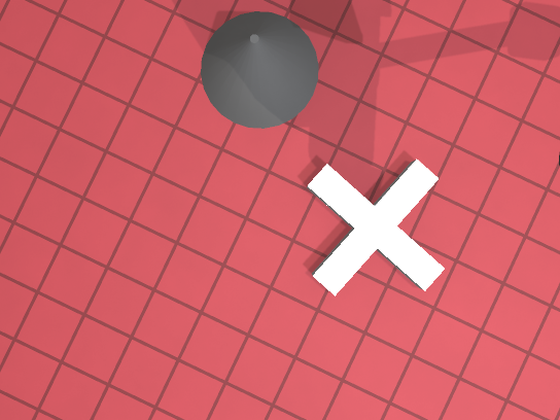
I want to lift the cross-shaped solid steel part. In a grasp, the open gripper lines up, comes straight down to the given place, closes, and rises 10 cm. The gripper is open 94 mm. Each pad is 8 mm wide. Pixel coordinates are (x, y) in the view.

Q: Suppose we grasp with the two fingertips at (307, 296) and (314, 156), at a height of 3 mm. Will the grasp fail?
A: Yes.
